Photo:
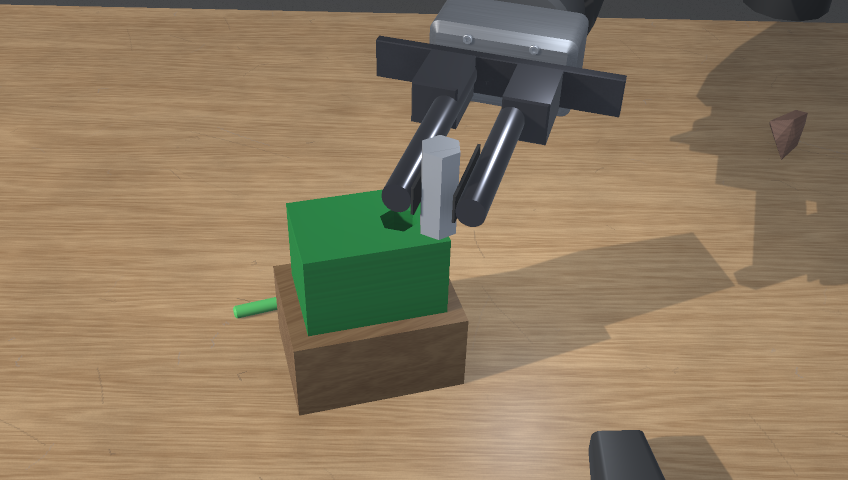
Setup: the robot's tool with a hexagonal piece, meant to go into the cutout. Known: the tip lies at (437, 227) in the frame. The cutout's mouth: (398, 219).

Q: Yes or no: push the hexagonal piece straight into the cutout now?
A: No. Roll the hexagonal piece 13 degrees counterclockwise, as seen from its upper end. Move the hexagonal piece 17 mm left and 15 mm away from the camera. Then push it straight in.
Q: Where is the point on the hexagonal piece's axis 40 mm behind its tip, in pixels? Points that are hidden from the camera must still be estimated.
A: (441, 150)
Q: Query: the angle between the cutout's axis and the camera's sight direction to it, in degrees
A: 53 degrees
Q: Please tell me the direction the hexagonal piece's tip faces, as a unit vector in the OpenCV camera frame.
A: [-0.03, 0.78, 0.63]
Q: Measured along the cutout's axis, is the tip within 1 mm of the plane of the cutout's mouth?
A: no
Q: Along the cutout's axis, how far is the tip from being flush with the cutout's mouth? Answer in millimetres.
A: 8 mm
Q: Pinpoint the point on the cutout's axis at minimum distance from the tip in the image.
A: (399, 205)
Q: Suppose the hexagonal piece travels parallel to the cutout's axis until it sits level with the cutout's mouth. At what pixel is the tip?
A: (437, 241)
